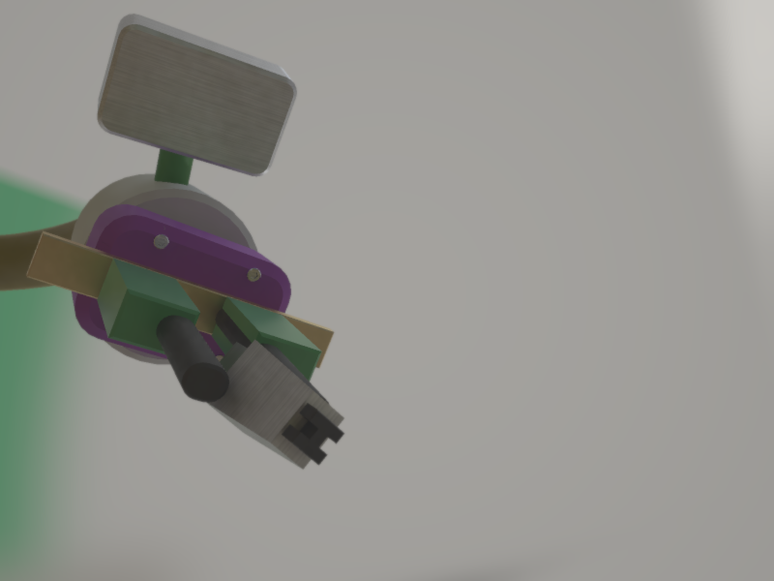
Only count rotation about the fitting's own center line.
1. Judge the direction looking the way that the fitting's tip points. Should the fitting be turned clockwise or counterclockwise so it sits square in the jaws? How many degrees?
clockwise, 22°
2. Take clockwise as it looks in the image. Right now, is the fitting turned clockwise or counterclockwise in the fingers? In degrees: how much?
clockwise, 22°
